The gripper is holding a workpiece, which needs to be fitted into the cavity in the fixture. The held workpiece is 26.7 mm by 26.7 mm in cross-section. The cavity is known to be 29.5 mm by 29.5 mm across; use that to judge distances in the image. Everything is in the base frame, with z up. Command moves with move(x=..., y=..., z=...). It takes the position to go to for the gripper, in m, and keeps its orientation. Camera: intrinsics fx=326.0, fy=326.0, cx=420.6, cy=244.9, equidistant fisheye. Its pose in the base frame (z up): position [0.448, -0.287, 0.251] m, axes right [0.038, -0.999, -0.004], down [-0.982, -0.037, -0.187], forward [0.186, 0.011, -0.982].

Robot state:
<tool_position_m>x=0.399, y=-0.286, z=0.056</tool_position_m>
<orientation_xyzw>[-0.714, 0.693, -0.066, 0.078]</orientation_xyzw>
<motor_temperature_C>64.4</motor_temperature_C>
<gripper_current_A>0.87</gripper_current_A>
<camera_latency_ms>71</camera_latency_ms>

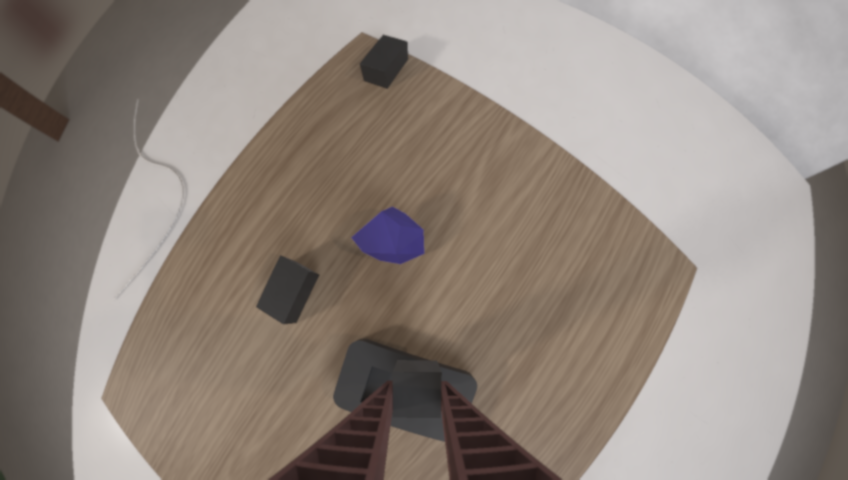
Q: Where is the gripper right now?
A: x=0.399, y=-0.286, z=0.056
